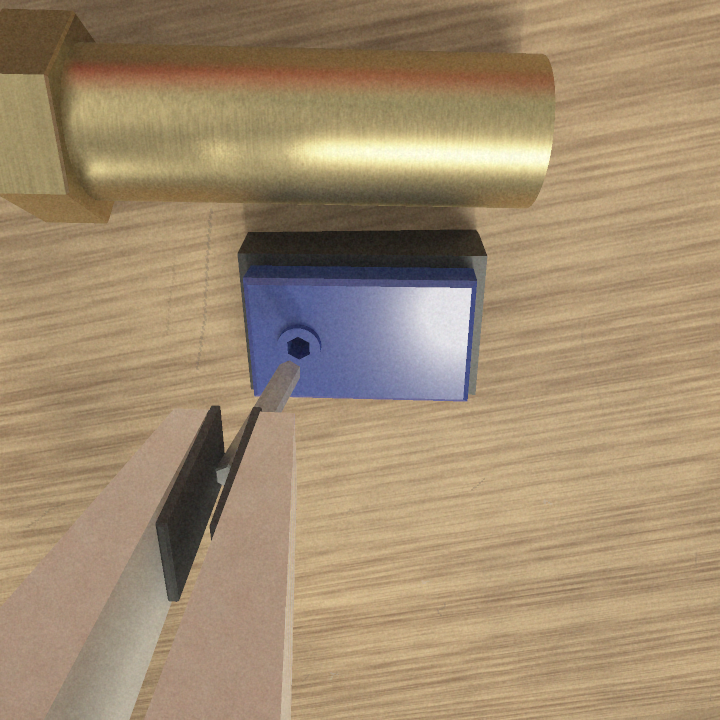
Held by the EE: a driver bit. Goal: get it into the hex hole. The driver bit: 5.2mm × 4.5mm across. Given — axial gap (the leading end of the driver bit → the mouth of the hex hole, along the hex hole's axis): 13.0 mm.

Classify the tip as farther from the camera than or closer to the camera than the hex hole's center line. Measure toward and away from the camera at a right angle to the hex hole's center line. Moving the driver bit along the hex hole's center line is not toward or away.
Closer
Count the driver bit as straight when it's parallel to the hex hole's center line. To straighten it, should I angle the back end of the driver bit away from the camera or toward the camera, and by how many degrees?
Toward the camera, 2 degrees
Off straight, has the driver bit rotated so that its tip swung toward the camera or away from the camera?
Toward the camera
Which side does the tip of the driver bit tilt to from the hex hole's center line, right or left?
Right
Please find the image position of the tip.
(290, 370)
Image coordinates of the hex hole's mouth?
(298, 348)
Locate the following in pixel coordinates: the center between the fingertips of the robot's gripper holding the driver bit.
(239, 439)
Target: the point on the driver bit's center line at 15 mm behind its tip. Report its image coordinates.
(269, 406)
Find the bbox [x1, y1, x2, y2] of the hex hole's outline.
[287, 337, 309, 358]
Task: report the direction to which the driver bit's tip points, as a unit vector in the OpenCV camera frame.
[0.17, -0.45, 0.88]
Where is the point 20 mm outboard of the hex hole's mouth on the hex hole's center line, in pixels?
(284, 390)
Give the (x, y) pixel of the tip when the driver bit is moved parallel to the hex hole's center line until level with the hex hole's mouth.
(299, 343)
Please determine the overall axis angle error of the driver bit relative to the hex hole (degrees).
6 degrees
